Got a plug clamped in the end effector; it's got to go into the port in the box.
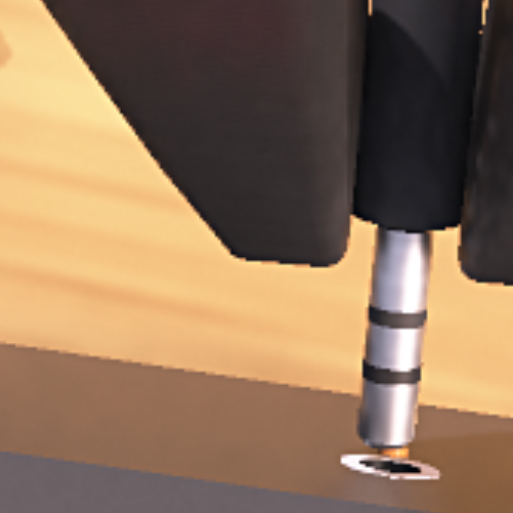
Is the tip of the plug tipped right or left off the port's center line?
Right
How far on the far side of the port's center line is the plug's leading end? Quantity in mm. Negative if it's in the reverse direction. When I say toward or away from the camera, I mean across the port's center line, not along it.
+1
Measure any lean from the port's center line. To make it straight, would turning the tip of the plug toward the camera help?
Yes
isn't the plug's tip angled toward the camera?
no
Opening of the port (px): [390, 466]
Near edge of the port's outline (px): [389, 473]
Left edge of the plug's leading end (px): [364, 441]
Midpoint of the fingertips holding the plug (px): [411, 170]
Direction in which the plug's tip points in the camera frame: [-0.10, 0.98, 0.19]
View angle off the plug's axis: 70°
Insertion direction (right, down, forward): [-0.15, 0.99, 0.01]
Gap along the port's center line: 1 mm
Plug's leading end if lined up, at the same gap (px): [393, 448]
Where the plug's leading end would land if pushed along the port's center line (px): [381, 461]
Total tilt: 10°
